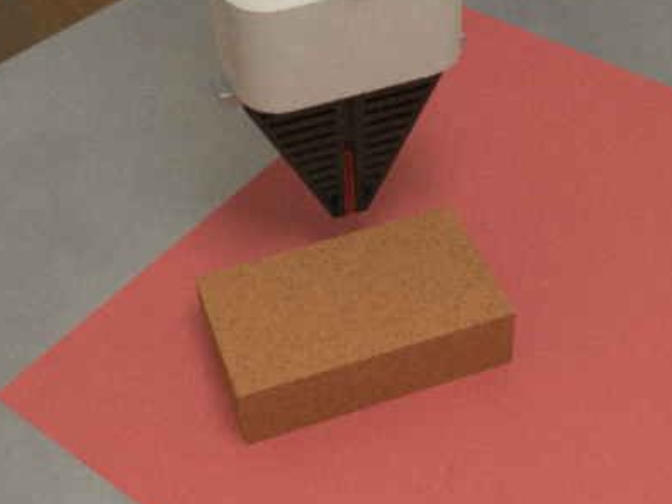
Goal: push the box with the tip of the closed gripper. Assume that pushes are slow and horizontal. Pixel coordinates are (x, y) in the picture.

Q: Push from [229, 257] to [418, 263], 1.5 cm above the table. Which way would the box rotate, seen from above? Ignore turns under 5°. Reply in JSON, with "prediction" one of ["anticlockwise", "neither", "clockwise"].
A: {"prediction": "clockwise"}
